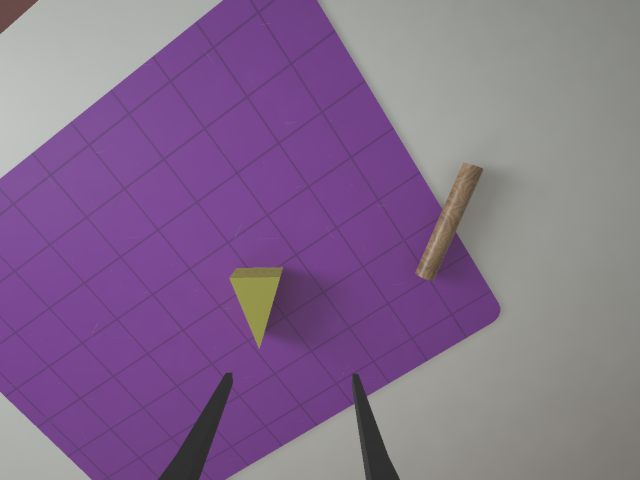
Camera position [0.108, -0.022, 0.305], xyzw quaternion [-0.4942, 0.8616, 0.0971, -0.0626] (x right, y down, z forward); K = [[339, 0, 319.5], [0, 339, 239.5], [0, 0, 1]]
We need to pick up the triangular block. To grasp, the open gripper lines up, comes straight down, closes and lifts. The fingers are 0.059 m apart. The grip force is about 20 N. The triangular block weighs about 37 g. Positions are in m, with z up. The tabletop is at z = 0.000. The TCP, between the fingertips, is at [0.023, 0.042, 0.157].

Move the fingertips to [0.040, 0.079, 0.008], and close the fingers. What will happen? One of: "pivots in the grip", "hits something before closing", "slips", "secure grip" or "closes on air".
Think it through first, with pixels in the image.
Open fingertips: [227, 280] and [291, 281]
Their height above the table: 0.008 m
Way in: clear.
The fingers overlap it by 0.020 m from their tips.
Width at the pads: 0.039 m
Once gripped, the pads press on it about 20° from head-on.
Weight: about 37 g
Center of mass: [258, 296], 0.012 m horizontally from the middle of where it's gripped
The pads can hold that.
Answer: secure grip

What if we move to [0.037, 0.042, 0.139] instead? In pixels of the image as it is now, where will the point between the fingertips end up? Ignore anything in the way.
[280, 337]

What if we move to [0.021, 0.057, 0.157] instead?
[268, 395]

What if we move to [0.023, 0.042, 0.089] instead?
[299, 316]

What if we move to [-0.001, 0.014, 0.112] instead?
[355, 342]

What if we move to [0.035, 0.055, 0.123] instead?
[266, 336]

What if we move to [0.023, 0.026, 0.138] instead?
[318, 343]

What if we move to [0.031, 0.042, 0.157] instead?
[284, 366]
